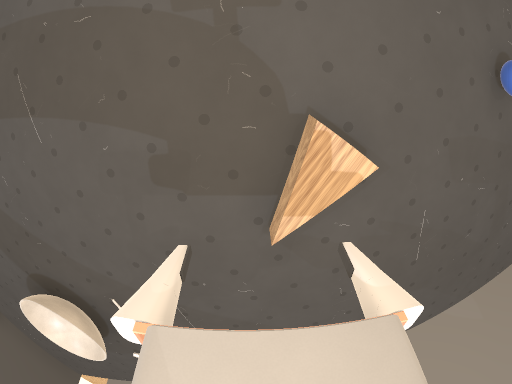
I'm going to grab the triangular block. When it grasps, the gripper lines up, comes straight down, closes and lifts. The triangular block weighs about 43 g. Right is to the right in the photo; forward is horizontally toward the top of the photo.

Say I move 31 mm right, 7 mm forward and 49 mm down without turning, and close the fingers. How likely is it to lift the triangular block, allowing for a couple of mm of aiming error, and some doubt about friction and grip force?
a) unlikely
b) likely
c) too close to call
b

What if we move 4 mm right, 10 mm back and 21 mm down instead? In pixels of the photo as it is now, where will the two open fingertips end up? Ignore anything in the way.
(203, 240) and (332, 238)

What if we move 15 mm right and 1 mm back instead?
(214, 250) and (357, 245)
